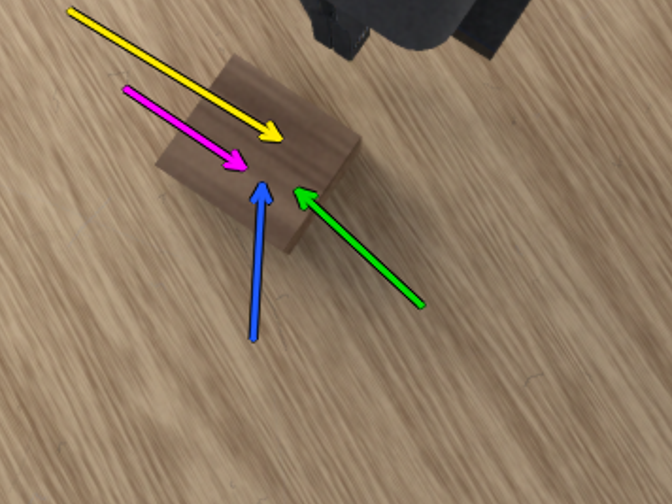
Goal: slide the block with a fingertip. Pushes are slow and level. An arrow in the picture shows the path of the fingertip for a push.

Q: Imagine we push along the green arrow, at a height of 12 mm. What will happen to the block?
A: It slides along with almost no turn.
